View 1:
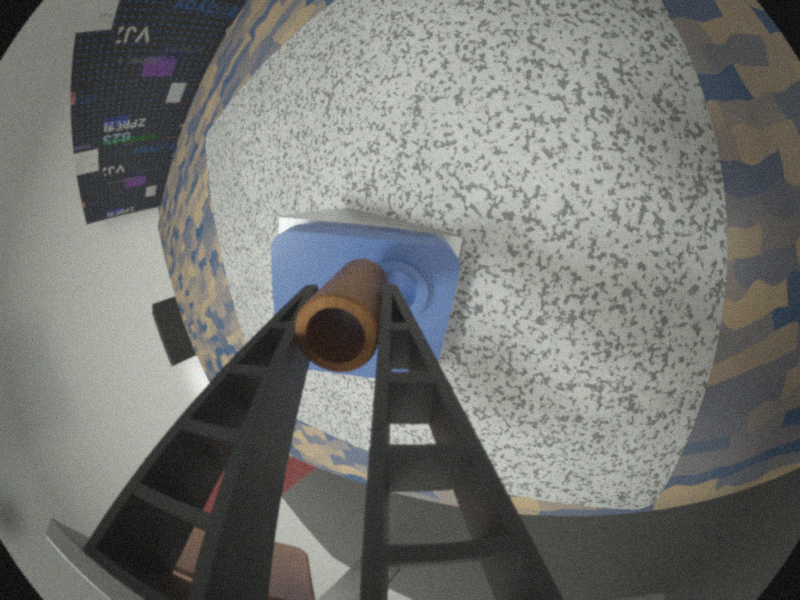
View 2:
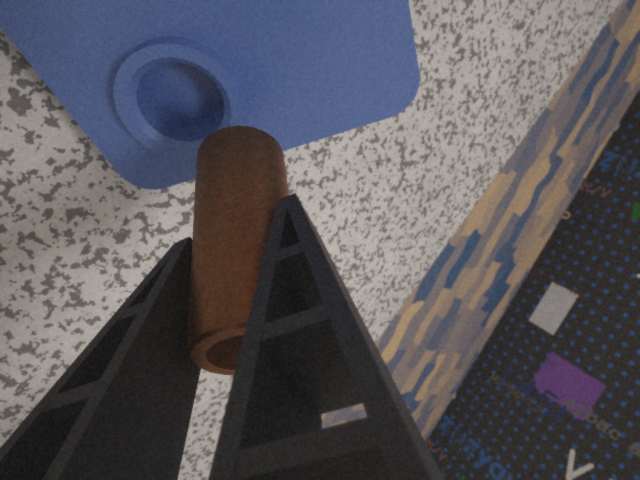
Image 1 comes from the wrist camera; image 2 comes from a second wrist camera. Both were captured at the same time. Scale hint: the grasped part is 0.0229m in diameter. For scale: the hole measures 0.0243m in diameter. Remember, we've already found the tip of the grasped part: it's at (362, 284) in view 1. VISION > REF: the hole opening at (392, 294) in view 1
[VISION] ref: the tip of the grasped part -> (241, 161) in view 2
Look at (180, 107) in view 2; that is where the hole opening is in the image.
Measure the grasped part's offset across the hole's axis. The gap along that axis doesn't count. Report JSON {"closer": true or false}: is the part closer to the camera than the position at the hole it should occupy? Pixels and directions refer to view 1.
{"closer": true}
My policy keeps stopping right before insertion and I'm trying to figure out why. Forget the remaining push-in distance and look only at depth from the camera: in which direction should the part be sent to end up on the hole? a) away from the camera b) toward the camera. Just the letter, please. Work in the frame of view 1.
a
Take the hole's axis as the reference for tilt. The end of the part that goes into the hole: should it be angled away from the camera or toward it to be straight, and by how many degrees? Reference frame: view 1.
Toward the camera, 8°
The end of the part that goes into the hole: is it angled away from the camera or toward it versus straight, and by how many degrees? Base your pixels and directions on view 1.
Away from the camera, 8°
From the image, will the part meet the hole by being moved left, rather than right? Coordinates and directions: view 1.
No
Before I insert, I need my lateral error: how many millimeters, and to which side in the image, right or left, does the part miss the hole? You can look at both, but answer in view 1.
15.1 mm, left
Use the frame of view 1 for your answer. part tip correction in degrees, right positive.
-2
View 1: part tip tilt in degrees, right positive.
2
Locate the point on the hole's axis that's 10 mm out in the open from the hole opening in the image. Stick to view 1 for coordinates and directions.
(392, 303)
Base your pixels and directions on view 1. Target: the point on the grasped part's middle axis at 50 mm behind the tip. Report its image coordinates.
(338, 329)
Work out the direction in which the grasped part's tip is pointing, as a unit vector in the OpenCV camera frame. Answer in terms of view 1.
[0.01, -0.30, 0.95]
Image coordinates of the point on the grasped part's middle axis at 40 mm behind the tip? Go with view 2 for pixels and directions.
(246, 288)
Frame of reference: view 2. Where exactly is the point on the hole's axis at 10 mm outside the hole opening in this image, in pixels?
(174, 126)
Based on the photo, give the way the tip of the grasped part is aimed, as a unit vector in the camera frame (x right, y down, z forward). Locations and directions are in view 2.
[-0.14, -0.78, 0.61]
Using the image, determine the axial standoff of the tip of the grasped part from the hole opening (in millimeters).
18.0 mm
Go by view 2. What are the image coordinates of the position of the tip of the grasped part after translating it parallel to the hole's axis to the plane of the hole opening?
(244, 126)
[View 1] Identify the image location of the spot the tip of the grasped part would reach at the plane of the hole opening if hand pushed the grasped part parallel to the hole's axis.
(366, 270)
